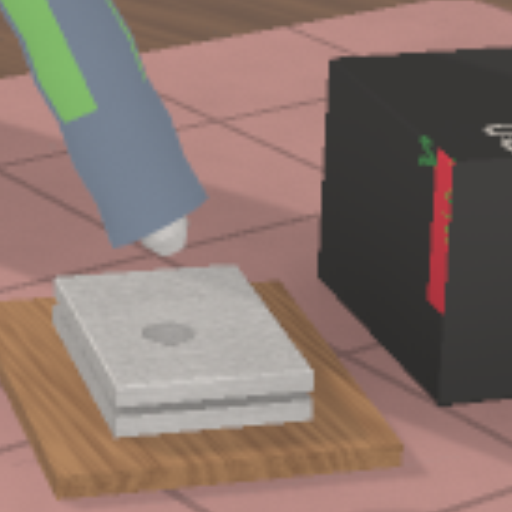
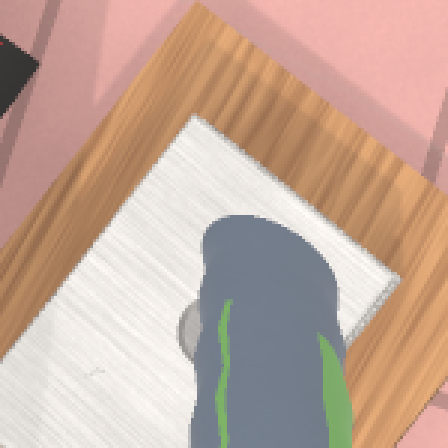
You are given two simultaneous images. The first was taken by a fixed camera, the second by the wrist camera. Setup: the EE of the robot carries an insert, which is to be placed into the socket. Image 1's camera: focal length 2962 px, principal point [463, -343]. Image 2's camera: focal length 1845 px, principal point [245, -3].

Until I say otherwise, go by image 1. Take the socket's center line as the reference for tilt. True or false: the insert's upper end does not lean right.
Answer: true

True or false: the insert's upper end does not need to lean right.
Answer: false

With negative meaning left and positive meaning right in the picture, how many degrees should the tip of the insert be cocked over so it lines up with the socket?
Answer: -27.5°

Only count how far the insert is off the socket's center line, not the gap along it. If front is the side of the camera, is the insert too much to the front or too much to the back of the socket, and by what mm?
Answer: Too much to the front, 14.4 mm.

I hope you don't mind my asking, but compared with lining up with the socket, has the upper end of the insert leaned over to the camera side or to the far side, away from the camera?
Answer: Far side

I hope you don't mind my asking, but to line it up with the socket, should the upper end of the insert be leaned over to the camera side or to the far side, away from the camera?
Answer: Camera side
